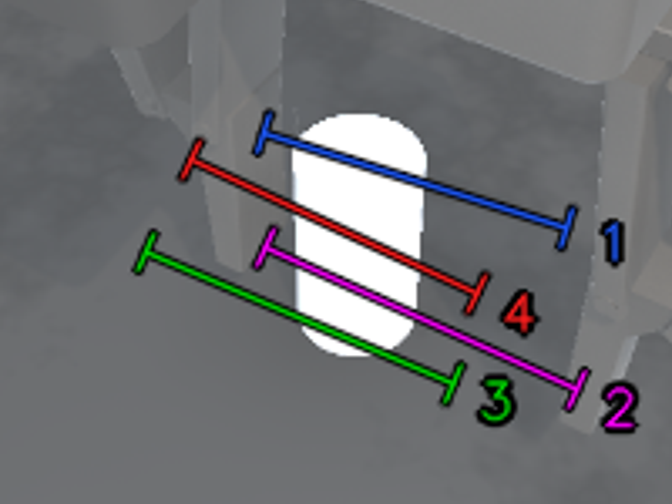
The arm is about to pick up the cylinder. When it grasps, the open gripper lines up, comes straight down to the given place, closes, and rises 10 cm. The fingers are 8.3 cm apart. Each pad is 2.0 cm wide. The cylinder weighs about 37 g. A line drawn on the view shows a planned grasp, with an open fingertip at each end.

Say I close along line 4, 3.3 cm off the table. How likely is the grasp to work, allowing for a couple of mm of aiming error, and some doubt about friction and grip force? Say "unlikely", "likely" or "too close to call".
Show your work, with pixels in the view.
Open fingertips: [191, 159] and [476, 293]
Way in: clear.
The fingers overlap it by 2.2 cm from their tips.
Width at the pads: 3.1 cm
Once gripped, the pads press on it head-on.
Weight: about 37 g
Center of mass: [358, 239], 0.5 cm horizontally from the middle of where it's gripped
The pads can hold that.
Answer: likely
